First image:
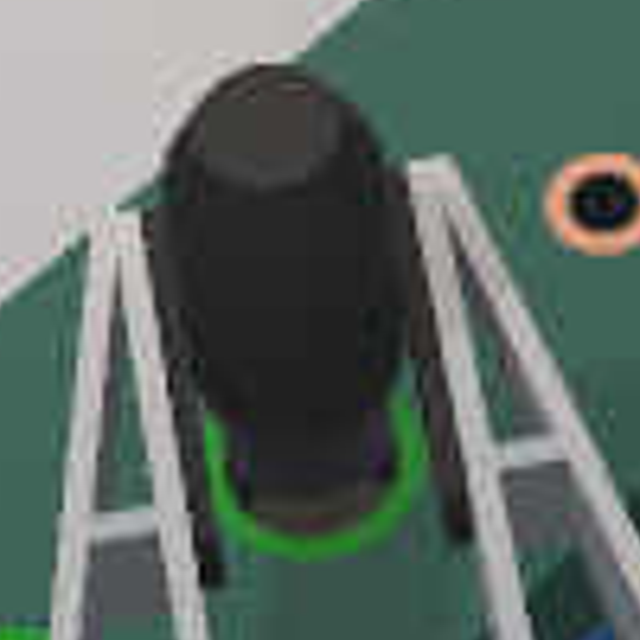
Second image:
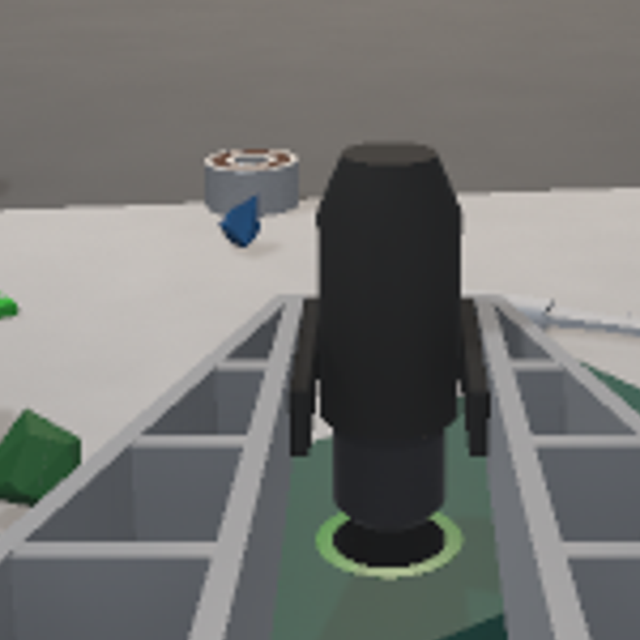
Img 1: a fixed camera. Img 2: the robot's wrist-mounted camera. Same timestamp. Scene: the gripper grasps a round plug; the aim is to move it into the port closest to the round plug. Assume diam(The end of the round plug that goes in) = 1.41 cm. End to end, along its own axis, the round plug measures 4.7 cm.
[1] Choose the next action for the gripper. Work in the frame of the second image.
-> It's lined up and straight, so push it straight in.
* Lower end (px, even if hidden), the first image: (309, 437)
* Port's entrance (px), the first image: (312, 460)
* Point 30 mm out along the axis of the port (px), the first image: (283, 268)
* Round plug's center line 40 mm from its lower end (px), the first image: (273, 172)
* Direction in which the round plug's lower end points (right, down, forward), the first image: [0.01, 0.60, 0.80]
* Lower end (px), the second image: (389, 512)
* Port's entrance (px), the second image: (389, 538)
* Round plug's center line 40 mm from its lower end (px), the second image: (389, 207)
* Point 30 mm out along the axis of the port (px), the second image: (387, 316)
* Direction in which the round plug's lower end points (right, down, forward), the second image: [0.00, 0.96, 0.27]
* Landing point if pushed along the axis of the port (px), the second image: (389, 538)
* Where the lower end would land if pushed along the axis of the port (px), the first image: (312, 460)
